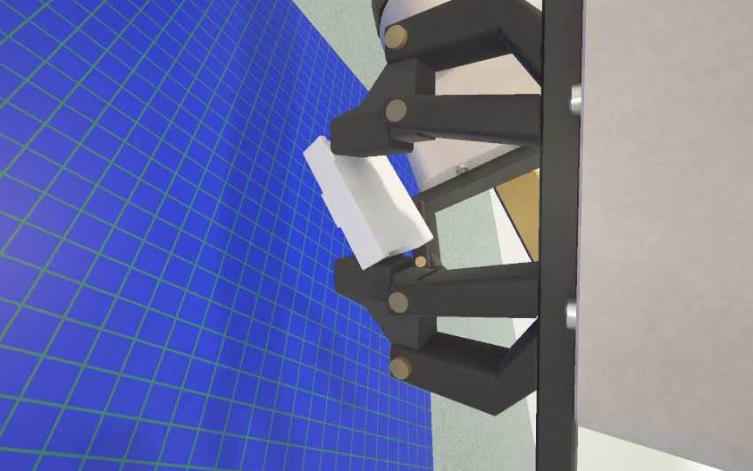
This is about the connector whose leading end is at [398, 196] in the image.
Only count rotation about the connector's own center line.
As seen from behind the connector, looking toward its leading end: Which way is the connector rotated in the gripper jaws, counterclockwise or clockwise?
counterclockwise
